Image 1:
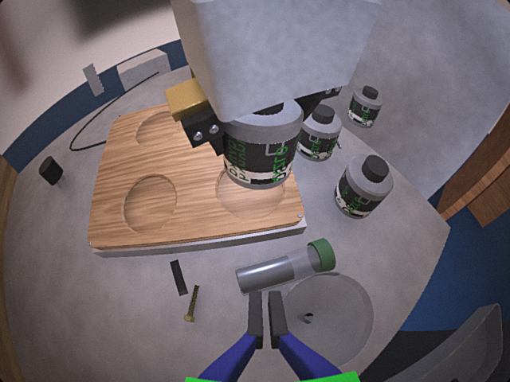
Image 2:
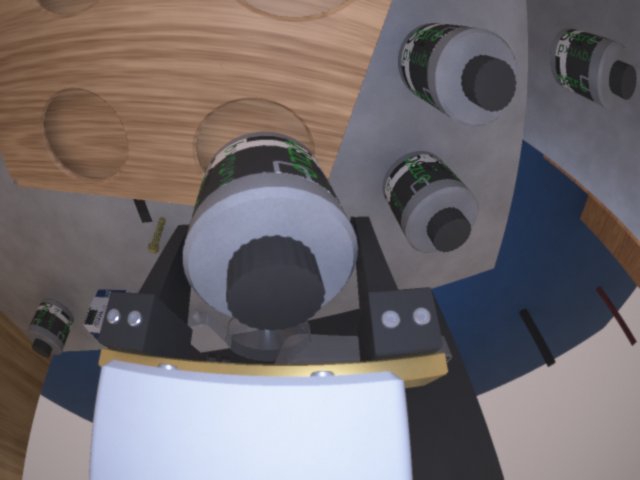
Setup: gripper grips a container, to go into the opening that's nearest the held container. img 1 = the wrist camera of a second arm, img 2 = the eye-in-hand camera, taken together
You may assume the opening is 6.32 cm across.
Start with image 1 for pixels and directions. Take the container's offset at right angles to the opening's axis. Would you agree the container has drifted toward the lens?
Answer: No
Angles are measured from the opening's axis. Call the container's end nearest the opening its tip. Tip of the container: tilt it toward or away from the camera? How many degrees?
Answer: Away, 13°
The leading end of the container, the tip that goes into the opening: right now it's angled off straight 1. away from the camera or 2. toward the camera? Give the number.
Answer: 2
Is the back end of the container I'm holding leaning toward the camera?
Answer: No.
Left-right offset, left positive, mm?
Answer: -6.3 mm
